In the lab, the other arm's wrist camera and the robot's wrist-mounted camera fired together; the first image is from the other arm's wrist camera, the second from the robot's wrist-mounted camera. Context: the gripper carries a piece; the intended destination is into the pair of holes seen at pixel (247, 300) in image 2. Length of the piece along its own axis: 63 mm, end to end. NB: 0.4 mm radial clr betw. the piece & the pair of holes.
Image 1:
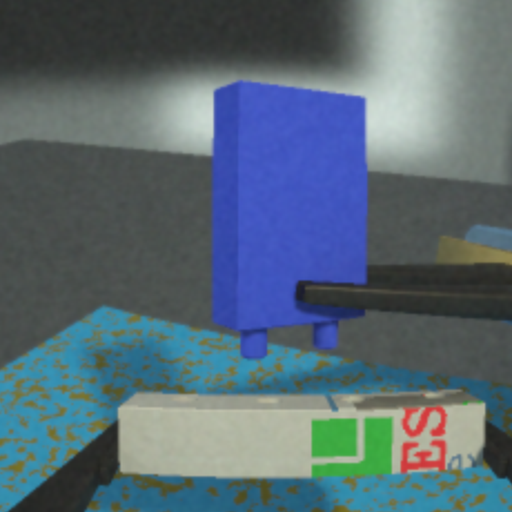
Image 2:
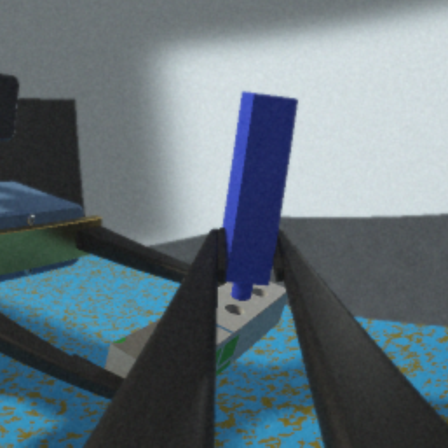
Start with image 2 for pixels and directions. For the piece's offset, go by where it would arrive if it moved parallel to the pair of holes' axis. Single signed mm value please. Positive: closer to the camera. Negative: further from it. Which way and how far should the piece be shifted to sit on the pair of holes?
-14.9
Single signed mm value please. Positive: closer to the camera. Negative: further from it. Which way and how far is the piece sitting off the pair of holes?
14.9
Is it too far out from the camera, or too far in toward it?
Too far in toward the camera, 14.9 mm.
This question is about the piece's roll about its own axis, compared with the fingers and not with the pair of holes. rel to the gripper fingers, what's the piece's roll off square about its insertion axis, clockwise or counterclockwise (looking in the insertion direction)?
counterclockwise
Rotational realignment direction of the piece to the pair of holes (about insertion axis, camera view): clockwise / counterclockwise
clockwise
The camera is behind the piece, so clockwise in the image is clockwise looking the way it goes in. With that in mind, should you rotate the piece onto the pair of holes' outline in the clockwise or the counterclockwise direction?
Rotate it in the clockwise direction.
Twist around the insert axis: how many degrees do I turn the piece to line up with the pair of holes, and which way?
31°, clockwise
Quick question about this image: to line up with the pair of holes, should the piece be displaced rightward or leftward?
It should be displaced rightward.
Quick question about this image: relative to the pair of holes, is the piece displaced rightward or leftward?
It's displaced leftward.
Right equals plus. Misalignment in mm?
-4.8 mm
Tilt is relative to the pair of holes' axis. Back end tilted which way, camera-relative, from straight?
Away from the camera.
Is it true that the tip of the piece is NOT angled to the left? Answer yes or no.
yes
